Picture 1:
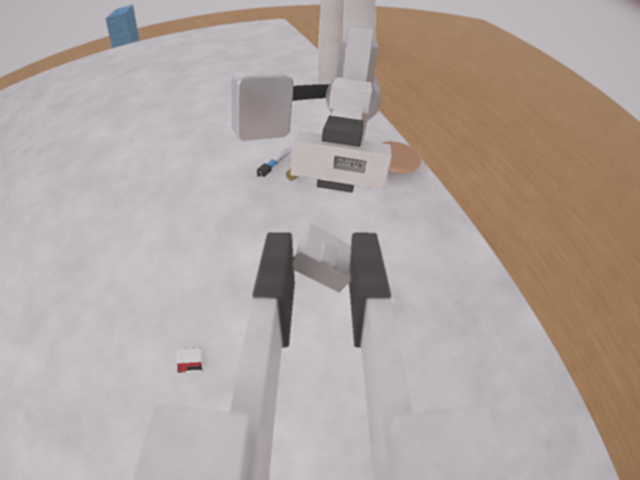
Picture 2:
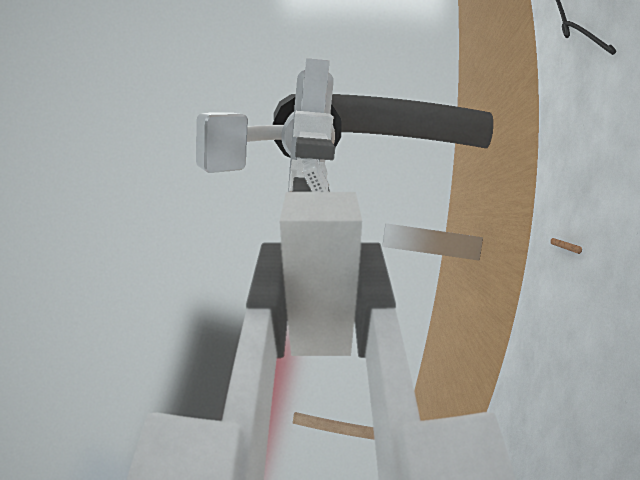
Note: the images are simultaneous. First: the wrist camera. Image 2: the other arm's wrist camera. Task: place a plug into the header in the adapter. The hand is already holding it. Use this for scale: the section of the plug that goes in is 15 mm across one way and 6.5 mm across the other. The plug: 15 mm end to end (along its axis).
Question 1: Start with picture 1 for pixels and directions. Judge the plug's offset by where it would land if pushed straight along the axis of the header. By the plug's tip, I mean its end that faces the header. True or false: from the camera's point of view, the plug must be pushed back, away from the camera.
True
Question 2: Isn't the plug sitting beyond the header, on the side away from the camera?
No
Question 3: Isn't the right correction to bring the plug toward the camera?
No
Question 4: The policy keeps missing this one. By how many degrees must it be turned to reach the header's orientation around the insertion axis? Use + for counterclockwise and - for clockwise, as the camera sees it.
24°
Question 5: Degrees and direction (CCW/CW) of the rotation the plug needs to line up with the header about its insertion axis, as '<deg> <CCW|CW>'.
24 CCW
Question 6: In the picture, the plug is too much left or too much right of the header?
Too much left
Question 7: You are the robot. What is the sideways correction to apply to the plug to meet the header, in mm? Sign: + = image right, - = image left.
+3.4 mm
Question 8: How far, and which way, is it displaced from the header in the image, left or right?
3.4 mm left
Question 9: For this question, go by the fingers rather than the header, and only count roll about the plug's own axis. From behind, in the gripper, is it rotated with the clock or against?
with
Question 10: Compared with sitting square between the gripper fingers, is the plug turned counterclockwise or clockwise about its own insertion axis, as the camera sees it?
Clockwise
